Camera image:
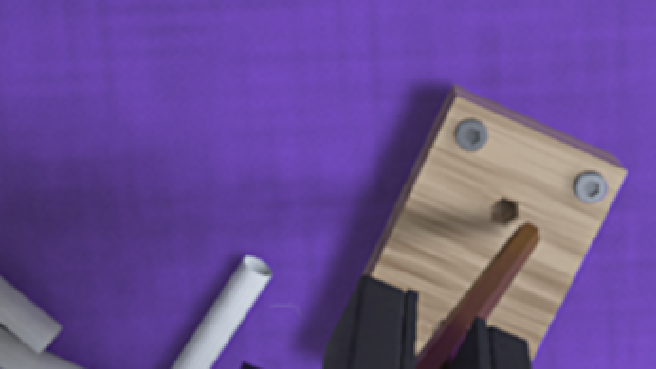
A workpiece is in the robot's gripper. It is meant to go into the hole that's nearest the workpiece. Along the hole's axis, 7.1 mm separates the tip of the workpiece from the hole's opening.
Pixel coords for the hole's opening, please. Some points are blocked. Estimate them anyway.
(504, 212)
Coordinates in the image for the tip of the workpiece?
(528, 234)
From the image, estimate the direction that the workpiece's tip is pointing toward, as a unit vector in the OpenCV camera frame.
[0.27, -0.12, 0.96]
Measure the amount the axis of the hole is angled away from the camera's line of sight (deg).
20
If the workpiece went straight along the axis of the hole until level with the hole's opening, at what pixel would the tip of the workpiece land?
(523, 221)
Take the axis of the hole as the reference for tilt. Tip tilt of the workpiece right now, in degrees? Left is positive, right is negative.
-17°
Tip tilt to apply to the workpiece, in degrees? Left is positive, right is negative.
+17°
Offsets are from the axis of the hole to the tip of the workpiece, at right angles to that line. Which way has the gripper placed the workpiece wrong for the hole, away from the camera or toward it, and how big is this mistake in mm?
Away from the camera, 3 mm.
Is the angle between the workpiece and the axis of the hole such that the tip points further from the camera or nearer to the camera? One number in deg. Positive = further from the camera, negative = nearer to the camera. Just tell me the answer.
+10
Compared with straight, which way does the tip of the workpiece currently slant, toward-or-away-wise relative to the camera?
Away from the camera
